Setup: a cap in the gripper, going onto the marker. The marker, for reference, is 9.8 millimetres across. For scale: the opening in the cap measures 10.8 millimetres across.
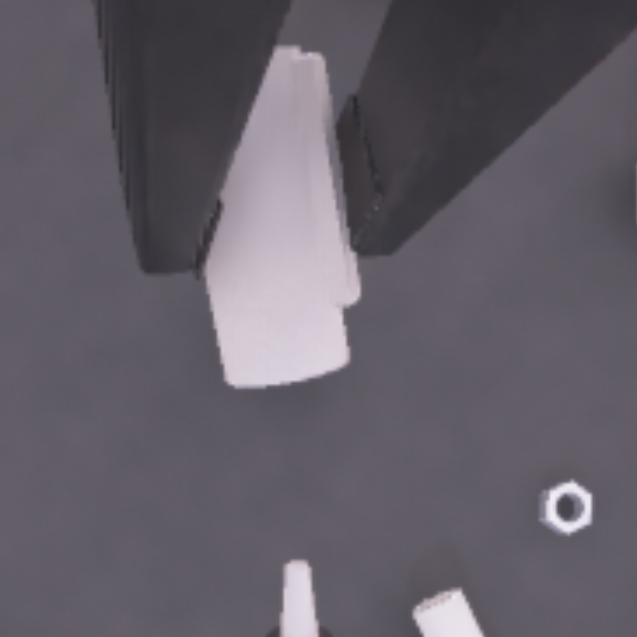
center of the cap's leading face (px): [288, 371]
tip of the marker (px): [297, 565]
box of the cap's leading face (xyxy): [227, 355, 349, 387]
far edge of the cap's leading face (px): [288, 360]
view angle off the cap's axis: 80 deg
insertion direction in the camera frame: [0.03, 0.92, 0.40]
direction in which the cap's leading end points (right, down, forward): [0.18, 0.93, 0.33]
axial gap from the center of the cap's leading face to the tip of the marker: 26 mm
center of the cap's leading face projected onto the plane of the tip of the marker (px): [294, 571]

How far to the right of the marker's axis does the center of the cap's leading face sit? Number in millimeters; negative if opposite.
0

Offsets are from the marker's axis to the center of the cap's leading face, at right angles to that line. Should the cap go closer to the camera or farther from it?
Farther

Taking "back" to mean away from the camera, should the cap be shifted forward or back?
back

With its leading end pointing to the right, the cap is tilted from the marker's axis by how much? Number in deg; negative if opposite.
9

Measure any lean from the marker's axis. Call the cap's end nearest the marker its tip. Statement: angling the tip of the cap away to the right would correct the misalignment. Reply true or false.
false
